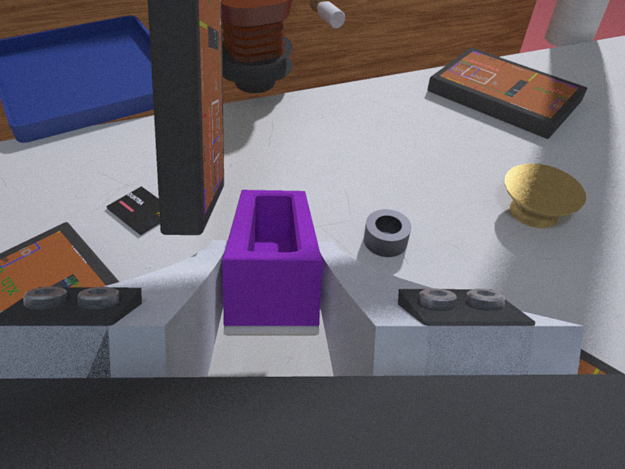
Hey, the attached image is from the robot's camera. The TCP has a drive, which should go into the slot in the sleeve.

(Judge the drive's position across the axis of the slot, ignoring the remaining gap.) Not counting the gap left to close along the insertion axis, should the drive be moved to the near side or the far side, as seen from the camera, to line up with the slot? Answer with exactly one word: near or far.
near

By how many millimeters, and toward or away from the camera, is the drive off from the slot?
9.3 mm away from the camera.

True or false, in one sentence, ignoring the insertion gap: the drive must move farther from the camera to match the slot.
False, it must not move farther from the camera.

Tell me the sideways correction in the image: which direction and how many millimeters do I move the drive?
Right, 26.1 mm

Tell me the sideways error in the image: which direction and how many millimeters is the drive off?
Left, 26.1 mm
